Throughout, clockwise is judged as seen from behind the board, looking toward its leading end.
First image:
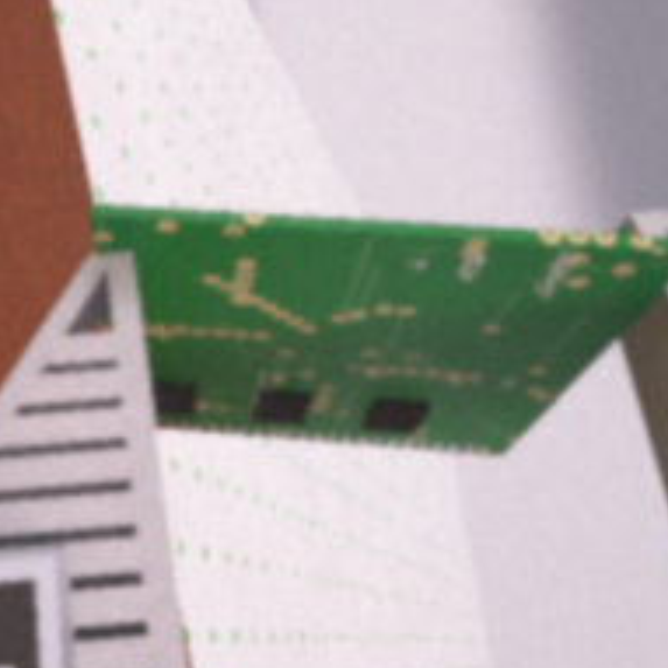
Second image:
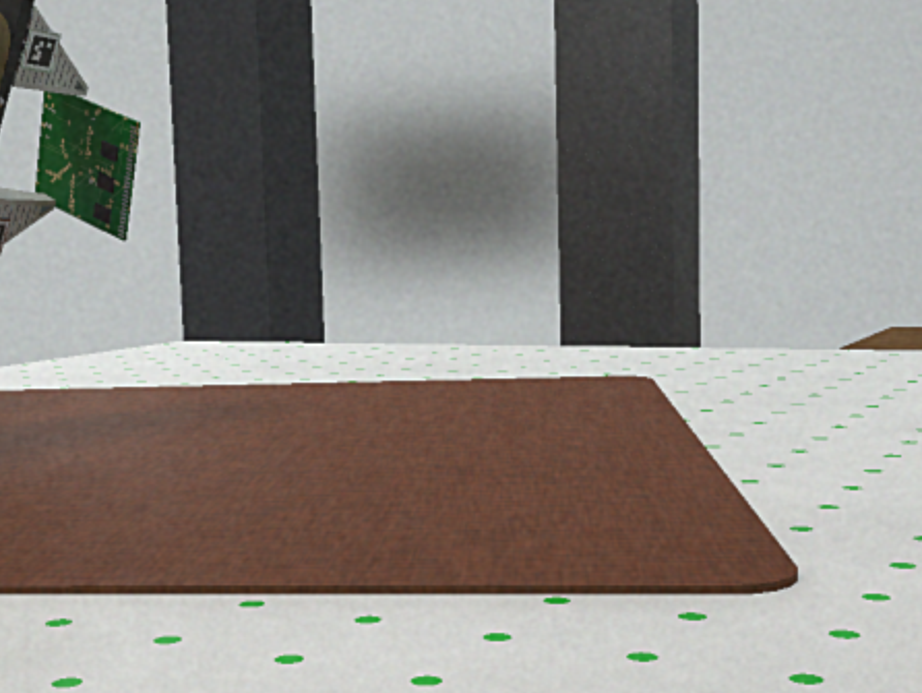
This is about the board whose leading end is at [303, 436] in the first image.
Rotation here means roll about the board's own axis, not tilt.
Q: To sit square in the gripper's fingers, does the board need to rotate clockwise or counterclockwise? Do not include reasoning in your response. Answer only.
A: Counterclockwise
